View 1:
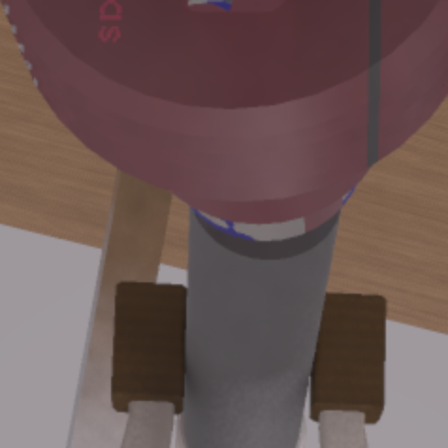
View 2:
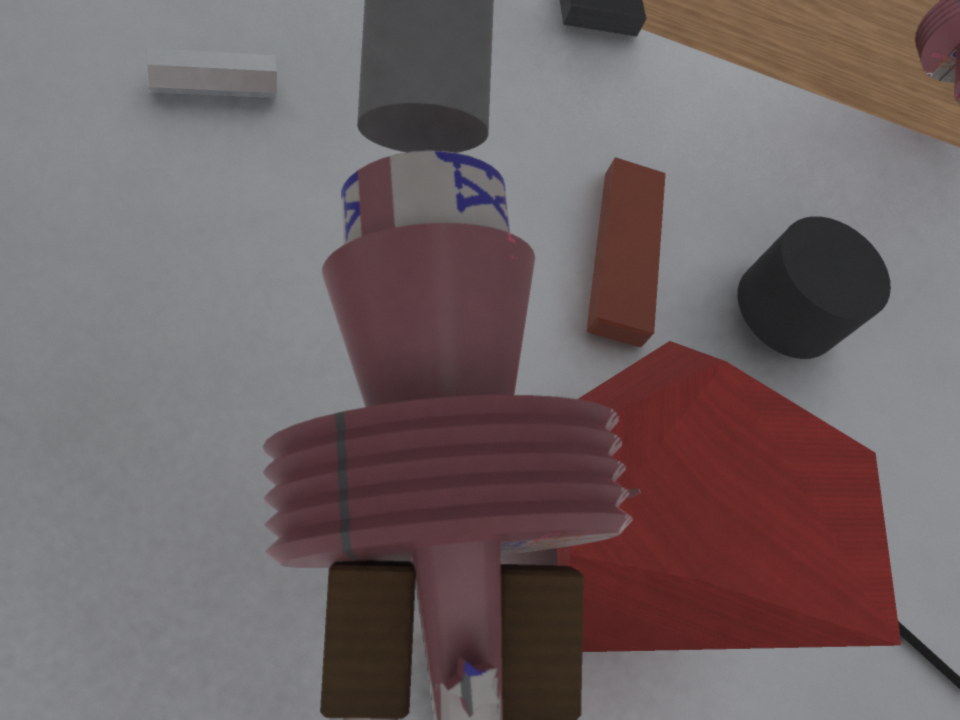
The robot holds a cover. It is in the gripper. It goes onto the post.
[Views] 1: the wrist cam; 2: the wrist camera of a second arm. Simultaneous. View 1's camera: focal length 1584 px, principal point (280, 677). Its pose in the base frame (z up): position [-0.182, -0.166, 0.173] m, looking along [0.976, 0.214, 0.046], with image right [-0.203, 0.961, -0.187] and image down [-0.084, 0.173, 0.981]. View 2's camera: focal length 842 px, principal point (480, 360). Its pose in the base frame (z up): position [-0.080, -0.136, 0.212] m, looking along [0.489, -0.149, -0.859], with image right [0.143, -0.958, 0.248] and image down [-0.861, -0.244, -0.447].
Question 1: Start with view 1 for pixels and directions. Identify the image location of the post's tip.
(266, 193)
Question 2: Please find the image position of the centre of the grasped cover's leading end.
(267, 147)
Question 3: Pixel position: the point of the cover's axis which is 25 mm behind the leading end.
(253, 24)
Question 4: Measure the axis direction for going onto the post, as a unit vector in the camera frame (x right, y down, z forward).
[-0.07, 0.30, 0.95]
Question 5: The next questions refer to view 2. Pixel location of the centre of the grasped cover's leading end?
(423, 192)
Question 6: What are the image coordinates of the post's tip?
(423, 130)
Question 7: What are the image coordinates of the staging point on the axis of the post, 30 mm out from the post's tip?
(412, 353)
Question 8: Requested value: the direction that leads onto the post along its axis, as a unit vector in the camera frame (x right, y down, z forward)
[0.04, -0.99, 0.12]
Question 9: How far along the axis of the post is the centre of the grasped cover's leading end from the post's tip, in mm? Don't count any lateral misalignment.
8.5 mm
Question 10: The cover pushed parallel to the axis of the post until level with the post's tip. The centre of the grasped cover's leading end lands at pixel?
(426, 131)
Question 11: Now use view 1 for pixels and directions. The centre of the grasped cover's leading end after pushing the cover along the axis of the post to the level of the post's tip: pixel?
(262, 192)
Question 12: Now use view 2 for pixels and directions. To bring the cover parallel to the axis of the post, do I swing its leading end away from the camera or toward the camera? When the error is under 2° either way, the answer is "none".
Toward
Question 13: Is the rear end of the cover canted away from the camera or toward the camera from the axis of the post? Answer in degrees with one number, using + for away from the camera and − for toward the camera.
-10
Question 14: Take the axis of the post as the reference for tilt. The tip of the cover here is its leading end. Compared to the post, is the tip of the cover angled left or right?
Left.
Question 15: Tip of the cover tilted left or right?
Left
